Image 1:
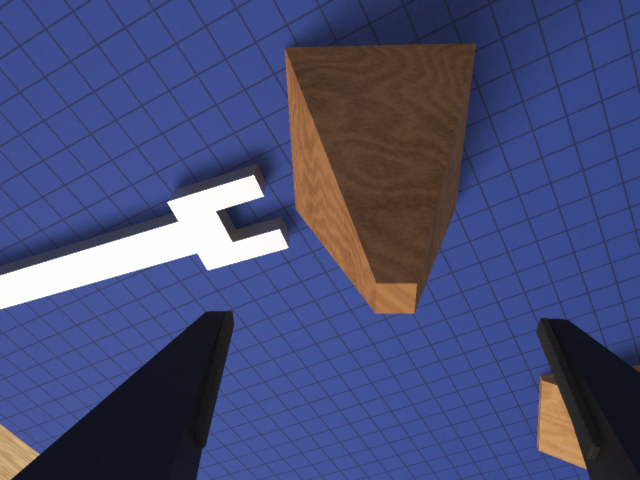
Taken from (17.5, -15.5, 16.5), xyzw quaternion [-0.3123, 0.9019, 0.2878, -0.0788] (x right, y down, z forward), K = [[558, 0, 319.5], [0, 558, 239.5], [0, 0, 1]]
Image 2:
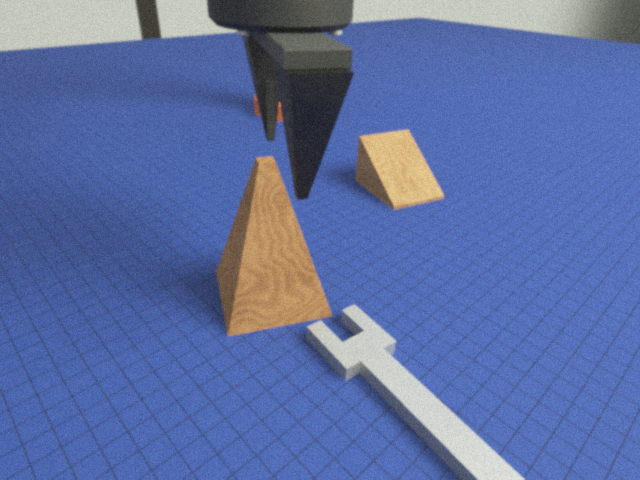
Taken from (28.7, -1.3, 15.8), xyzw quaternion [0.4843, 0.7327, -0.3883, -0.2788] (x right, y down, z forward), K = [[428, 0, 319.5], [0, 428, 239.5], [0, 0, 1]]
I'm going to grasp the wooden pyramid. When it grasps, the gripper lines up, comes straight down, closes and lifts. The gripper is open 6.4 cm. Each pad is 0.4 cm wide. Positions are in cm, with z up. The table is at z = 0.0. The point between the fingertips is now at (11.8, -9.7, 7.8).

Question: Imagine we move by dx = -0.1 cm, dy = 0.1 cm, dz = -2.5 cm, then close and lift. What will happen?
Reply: It's held firmly, and lifts cleanly.

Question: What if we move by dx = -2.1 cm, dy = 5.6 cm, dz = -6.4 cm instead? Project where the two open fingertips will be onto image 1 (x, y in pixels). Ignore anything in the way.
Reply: (229, 312) and (404, 316)

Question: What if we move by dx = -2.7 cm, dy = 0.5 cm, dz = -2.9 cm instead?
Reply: (323, 301) and (558, 306)
